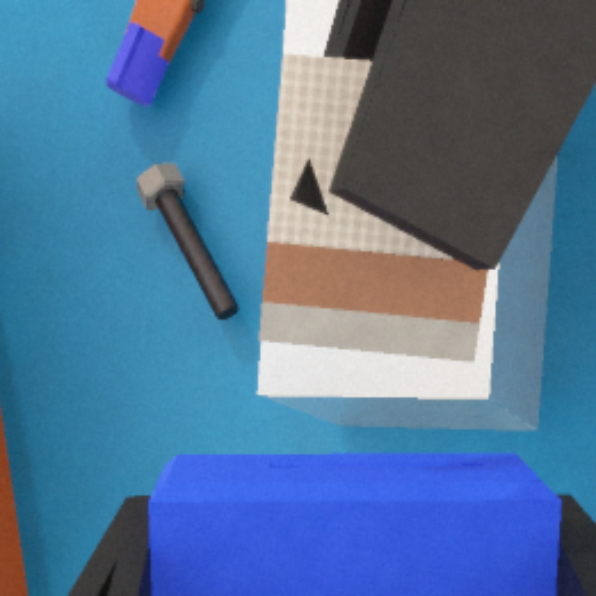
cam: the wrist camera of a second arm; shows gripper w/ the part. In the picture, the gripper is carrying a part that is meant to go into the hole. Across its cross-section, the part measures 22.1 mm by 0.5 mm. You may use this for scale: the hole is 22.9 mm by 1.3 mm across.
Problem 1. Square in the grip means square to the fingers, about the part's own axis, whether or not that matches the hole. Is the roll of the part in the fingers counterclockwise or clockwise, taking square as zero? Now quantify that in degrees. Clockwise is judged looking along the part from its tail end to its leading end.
25° clockwise
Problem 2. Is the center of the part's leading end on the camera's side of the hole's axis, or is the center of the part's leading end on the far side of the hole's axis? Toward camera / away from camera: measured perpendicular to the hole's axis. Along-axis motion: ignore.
Camera's side
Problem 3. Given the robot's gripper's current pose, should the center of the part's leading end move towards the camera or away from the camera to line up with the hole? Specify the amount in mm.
3.4 mm away
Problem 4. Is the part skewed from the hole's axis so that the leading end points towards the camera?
No
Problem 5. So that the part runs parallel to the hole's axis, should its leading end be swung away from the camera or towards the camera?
Towards
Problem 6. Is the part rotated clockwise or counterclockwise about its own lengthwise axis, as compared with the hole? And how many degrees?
3° clockwise
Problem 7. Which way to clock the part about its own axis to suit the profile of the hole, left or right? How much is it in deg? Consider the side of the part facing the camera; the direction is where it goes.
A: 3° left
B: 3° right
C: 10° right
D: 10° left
B
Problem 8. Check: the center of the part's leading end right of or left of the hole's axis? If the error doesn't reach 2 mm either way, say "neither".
neither
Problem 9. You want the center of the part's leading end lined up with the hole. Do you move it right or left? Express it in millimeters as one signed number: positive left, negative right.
-1.5
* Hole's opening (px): (378, 464)
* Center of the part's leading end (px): (366, 351)
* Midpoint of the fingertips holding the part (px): (385, 234)
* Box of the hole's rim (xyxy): [272, 462, 486, 465]
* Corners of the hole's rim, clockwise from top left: (272, 463), (484, 462), (486, 464), (272, 465)
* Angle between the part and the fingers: 25°
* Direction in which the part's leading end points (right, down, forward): [-0.08, 0.92, 0.37]
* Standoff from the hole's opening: 12.5 mm
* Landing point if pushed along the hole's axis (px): (364, 470)
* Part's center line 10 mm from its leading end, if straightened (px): (367, 250)
